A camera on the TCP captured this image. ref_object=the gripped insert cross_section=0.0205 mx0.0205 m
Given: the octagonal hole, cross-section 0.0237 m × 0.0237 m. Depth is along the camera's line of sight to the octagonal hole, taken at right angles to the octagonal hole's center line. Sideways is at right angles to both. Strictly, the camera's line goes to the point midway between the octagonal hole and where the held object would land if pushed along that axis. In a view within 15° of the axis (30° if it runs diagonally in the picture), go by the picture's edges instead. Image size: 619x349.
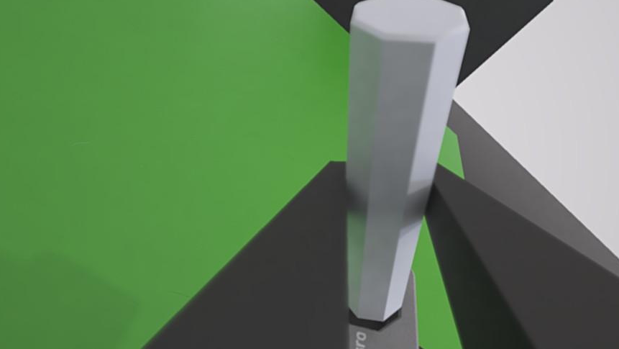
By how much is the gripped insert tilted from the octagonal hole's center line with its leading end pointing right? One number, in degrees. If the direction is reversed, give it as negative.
7
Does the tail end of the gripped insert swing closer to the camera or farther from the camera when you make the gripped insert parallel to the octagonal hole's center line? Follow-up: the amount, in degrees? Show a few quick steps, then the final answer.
If it were straight, the gripped insert would be seen about 38° from end-on
It's seen about 29° from end-on
Its tail end leans 38 - 29 = 9° closer to the camera, so its leading end points farther from the camera
Answer: 9° farther
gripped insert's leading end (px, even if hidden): (372, 292)
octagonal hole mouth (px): (367, 296)
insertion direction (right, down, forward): [-0.17, 0.80, 0.57]
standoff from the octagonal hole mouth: 3.0 mm
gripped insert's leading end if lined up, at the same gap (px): (368, 291)
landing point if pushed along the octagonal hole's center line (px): (370, 297)
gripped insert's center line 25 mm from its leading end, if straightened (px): (390, 246)
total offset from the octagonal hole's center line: 1.2 mm
